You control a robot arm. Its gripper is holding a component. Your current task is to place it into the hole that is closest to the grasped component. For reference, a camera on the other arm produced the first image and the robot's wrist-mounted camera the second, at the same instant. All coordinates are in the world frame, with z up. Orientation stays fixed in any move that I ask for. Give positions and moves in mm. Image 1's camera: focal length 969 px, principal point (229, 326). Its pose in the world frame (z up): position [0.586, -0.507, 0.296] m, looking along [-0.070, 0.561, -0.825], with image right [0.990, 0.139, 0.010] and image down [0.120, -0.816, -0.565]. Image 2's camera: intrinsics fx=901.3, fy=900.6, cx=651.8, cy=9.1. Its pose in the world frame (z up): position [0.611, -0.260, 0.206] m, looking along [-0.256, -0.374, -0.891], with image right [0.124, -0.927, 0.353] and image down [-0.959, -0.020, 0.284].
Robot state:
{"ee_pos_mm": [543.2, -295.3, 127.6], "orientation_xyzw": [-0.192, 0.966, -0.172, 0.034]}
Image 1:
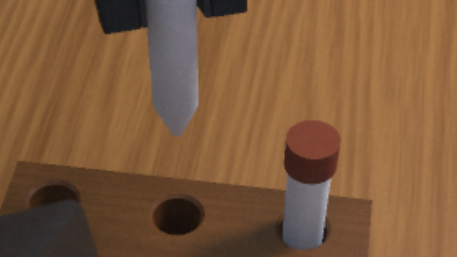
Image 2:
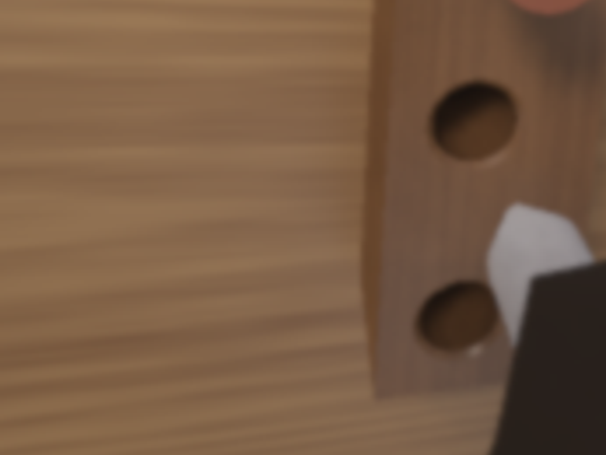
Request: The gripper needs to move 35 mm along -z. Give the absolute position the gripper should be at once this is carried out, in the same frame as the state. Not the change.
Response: [543.2, -295.3, 92.6]
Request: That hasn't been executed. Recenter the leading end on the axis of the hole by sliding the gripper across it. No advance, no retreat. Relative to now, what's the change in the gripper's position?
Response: [-1.2, -0.6, 0.0]
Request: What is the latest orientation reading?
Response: [-0.192, 0.966, -0.172, 0.034]
